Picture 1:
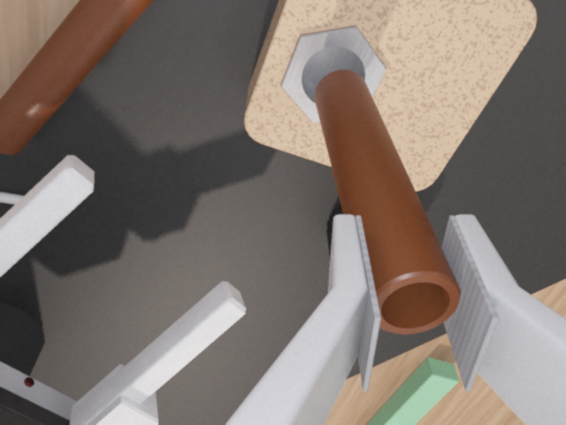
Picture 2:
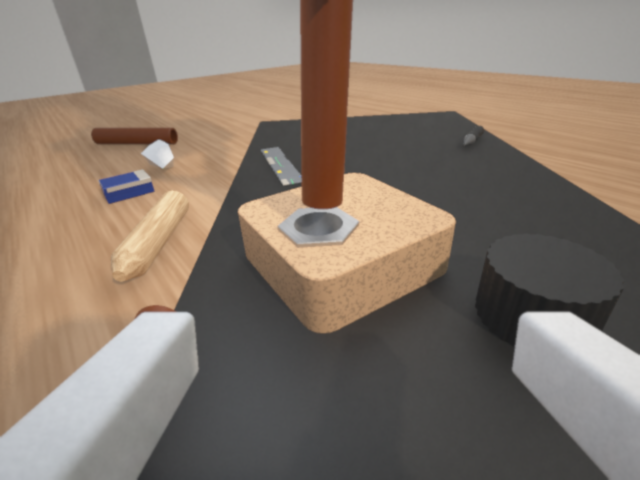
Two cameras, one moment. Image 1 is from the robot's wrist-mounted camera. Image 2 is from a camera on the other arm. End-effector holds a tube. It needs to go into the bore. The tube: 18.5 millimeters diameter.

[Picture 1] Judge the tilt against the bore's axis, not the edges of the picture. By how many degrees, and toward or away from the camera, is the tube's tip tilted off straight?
3 degrees, toward the camera.
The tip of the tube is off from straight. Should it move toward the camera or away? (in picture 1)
away
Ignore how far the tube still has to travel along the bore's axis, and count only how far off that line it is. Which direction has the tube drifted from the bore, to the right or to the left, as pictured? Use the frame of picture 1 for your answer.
It has drifted to the right.
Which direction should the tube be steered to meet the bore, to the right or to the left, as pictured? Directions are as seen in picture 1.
It should be steered to the left.
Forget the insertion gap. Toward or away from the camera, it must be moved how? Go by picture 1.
Toward the camera
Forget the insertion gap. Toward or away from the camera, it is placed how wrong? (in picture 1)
Too far away from the camera
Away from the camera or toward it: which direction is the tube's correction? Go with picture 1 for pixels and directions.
Toward the camera.
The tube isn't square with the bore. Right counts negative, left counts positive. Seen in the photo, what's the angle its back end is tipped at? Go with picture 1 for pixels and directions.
-3°
